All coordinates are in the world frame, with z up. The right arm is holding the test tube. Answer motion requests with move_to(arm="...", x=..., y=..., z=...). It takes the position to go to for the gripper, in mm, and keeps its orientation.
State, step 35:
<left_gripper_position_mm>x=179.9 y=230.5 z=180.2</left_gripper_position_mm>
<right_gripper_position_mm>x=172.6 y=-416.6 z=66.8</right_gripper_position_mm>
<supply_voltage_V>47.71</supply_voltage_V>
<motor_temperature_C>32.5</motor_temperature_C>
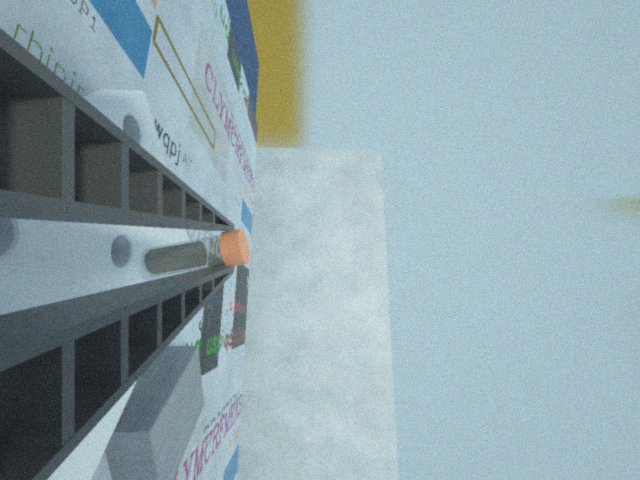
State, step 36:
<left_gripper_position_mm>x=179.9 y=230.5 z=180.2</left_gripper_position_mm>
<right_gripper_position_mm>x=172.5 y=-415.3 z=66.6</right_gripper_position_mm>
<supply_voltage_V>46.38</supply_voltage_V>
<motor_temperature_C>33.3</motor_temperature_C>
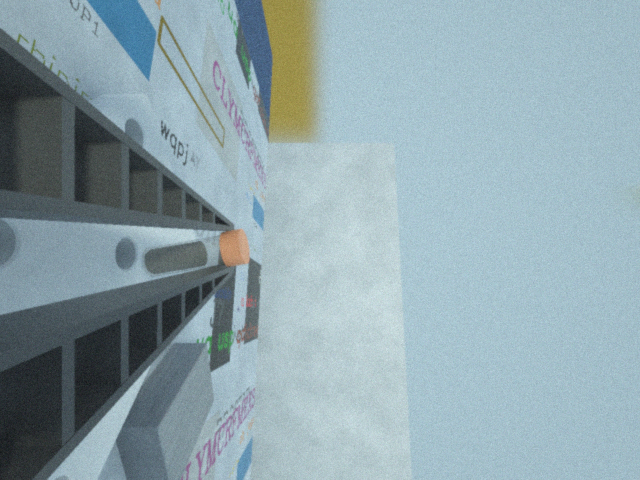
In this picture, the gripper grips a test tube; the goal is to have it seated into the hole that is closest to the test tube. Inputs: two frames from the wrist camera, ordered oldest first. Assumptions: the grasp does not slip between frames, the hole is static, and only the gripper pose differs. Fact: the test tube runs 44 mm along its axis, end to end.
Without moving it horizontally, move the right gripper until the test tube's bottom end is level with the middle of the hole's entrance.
move_to(arm="right", x=172.5, y=-415.3, z=54.0)
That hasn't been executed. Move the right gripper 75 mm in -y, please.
move_to(arm="right", x=172.5, y=-490.3, z=66.6)
